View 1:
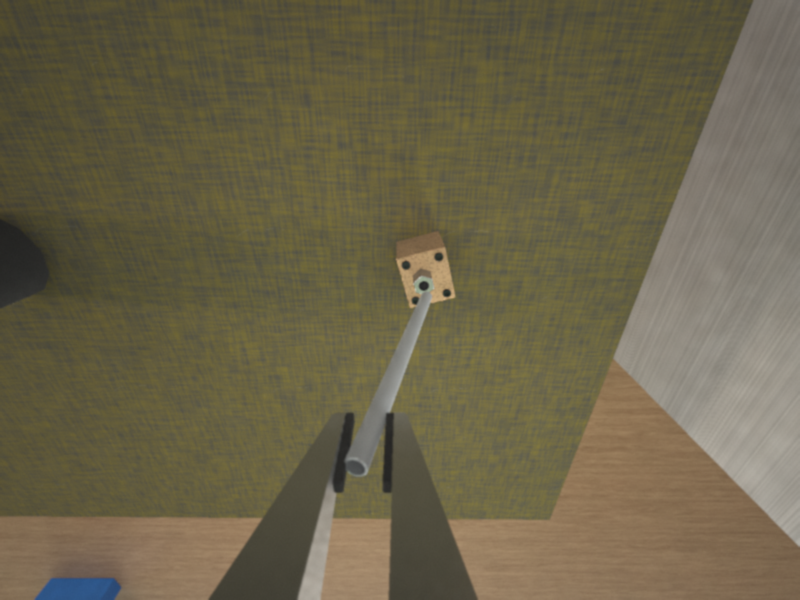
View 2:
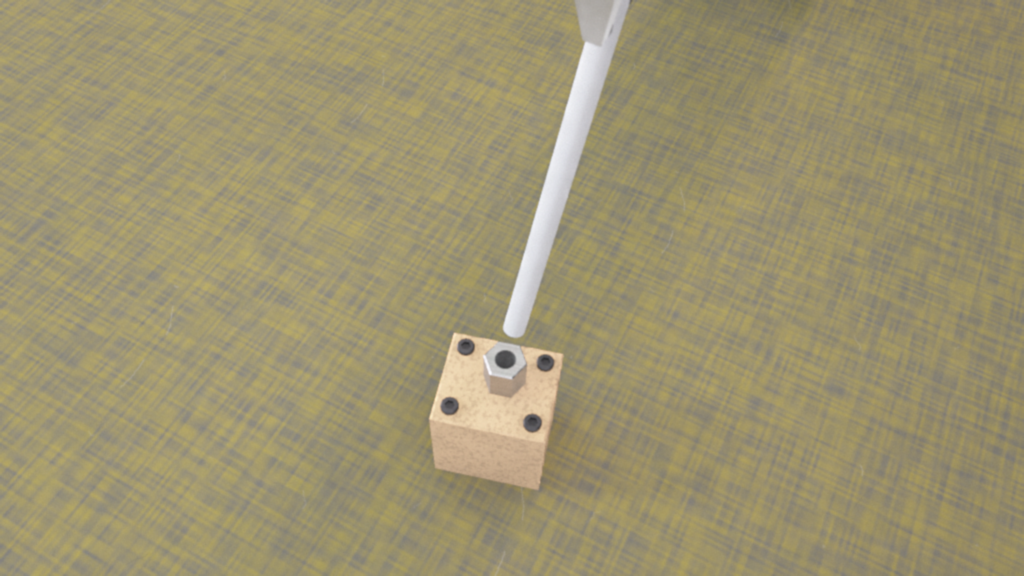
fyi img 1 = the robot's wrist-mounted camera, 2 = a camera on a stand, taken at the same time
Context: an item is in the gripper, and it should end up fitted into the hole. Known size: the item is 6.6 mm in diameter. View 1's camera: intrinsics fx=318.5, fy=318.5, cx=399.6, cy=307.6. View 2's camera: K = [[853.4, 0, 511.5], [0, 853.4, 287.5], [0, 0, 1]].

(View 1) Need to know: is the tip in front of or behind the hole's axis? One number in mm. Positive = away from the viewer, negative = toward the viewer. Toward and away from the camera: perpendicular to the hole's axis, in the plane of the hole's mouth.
-2
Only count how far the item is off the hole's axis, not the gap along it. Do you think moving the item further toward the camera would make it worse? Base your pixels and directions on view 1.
Yes
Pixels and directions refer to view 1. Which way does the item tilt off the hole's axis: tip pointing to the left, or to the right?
right
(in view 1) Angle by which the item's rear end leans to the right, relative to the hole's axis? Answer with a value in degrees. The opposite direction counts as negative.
-12
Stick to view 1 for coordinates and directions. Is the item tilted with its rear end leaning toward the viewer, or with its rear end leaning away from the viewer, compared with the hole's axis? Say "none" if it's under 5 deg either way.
toward
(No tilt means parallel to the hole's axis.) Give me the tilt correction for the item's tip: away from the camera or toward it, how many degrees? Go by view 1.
Toward the camera, 7°
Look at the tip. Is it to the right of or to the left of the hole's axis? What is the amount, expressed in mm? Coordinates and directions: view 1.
right, 1 mm
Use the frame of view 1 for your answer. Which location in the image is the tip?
x=426, y=296
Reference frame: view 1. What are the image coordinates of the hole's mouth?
x=423, y=285
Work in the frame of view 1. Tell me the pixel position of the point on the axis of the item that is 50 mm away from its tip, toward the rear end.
x=410, y=335
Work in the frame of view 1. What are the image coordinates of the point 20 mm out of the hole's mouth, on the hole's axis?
x=426, y=299
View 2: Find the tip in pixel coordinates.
x=514, y=329
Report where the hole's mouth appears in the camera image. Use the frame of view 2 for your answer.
x=505, y=359
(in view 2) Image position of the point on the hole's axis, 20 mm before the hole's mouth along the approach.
x=506, y=327
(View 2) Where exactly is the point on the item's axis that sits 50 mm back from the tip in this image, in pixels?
x=551, y=206
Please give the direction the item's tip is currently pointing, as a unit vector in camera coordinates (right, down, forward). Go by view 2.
[-0.19, 0.67, 0.72]
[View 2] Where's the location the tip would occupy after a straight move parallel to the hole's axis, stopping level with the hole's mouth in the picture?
x=512, y=362
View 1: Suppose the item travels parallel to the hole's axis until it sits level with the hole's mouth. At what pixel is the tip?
x=424, y=282
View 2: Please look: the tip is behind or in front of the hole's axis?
in front
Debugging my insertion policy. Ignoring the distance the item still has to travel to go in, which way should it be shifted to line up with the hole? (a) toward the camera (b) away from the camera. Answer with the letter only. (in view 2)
b
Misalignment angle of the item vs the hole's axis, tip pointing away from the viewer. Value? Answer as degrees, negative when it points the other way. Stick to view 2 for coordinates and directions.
-10
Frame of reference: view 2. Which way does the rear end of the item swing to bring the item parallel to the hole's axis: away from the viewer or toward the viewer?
toward
